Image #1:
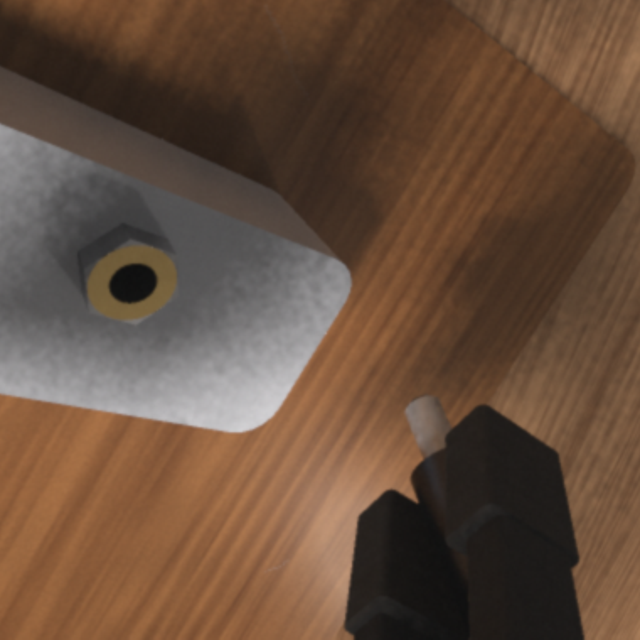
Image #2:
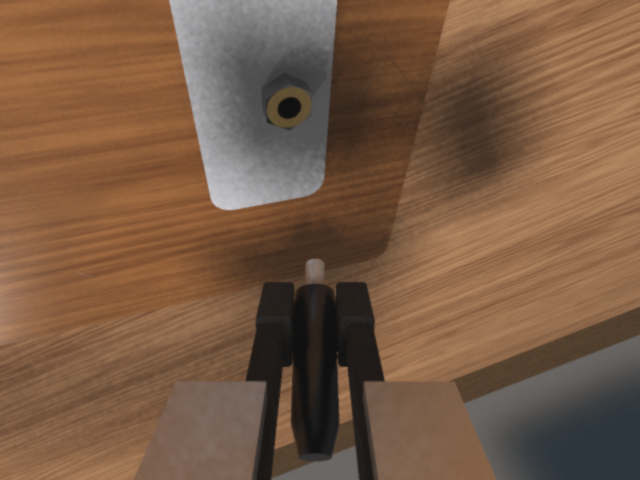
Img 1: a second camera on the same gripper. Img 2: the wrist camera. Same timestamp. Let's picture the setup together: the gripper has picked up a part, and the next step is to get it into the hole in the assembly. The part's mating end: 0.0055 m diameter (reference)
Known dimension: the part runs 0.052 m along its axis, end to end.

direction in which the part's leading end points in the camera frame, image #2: [0.00, -0.78, 0.62]
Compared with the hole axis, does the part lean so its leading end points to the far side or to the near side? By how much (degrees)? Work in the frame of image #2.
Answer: far side, 4 degrees
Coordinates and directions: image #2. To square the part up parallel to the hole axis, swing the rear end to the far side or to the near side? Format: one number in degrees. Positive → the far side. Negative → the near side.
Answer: 4
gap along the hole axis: 18.2 mm
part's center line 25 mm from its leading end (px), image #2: (315, 341)
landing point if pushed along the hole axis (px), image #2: (298, 217)
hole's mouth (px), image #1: (133, 283)
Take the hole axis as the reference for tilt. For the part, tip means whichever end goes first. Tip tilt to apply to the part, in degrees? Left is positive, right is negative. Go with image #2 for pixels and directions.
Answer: +16°
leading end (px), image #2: (315, 262)
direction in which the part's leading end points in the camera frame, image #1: [-0.36, -0.67, 0.65]
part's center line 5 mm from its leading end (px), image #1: (432, 430)
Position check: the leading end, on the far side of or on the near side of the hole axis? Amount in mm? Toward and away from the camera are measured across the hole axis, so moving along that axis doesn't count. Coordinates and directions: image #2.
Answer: far side, 39.0 mm
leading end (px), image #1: (420, 402)
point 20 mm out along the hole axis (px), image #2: (312, 160)
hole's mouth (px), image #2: (289, 108)
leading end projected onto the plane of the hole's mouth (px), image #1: (365, 337)
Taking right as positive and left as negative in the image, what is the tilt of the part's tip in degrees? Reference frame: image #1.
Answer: 14°
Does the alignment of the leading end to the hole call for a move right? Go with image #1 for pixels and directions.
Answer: no
